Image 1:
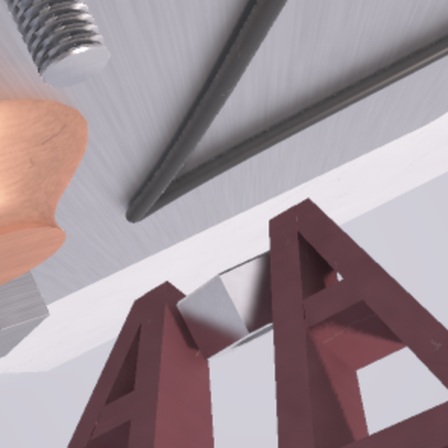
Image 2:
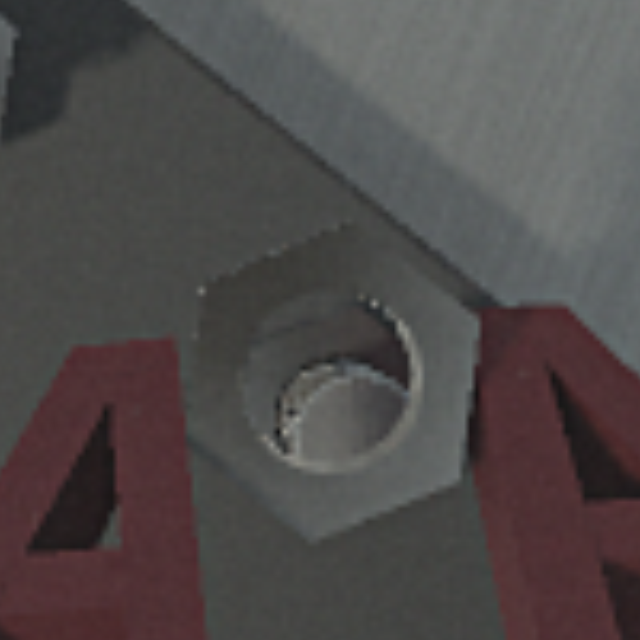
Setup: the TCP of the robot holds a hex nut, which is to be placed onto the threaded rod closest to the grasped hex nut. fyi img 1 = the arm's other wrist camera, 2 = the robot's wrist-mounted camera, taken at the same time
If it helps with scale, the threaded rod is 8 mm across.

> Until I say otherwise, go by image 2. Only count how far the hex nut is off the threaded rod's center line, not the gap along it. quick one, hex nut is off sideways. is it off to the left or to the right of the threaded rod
to the left
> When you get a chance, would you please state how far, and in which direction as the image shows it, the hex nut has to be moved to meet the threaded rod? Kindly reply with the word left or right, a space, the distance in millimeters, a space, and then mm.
right 4.0 mm
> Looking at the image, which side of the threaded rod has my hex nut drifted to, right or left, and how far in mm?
Left, 4.0 mm
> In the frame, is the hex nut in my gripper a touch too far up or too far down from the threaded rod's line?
up
